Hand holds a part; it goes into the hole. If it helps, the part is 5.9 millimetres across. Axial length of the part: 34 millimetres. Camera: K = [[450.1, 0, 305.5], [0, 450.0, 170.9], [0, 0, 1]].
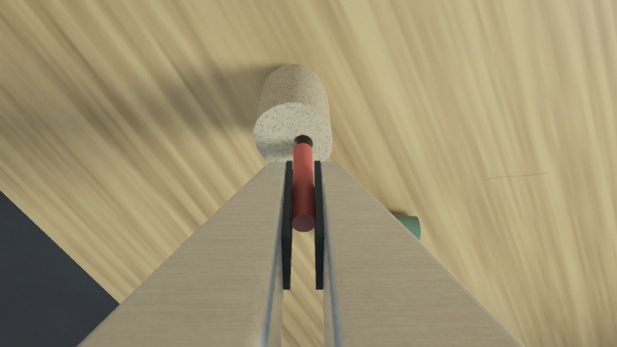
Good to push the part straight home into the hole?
No. Tilt the part's back end 3 degrees closer to the camera, pivoting on its tip. Shift the part 1.2 mm closer to the camera. Then push it straight in.
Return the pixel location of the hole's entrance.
(302,144)
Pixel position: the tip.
(302,151)
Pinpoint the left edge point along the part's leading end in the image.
(293,151)
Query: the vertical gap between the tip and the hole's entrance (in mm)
2.5
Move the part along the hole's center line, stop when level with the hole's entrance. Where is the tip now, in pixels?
(302,147)
